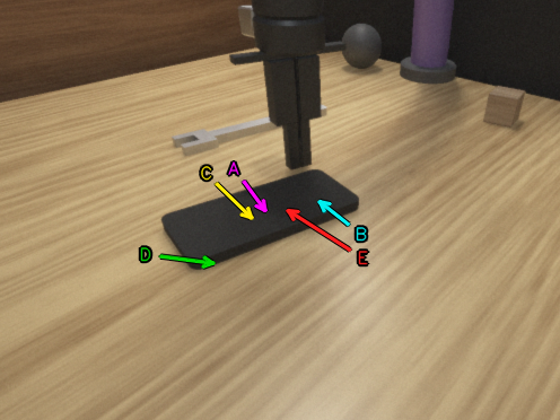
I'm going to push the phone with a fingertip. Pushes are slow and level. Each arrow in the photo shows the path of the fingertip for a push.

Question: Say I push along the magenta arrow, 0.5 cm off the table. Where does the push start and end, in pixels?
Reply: From (244, 181) to (265, 210)

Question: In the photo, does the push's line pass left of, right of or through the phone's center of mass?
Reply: Through it

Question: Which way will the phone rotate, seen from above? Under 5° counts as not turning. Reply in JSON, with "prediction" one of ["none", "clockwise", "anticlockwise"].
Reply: {"prediction": "none"}
